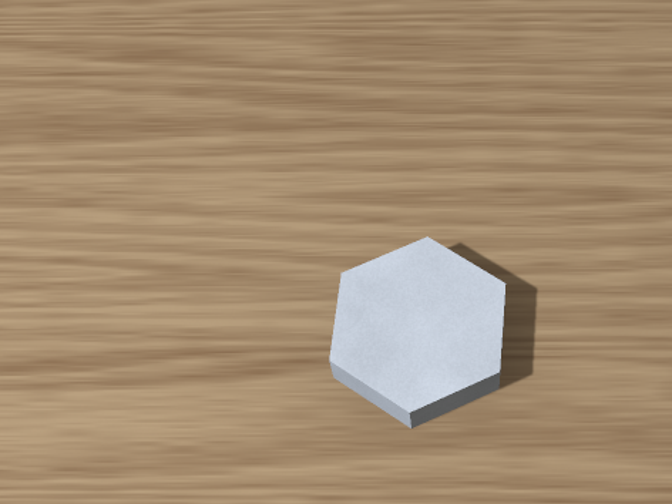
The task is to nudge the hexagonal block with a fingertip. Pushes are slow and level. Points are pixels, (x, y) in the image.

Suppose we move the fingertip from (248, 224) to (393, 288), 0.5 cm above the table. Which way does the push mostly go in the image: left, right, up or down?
right

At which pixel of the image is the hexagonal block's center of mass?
(419, 330)

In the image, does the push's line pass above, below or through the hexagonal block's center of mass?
Above it

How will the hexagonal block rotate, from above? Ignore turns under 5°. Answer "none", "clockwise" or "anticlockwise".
clockwise
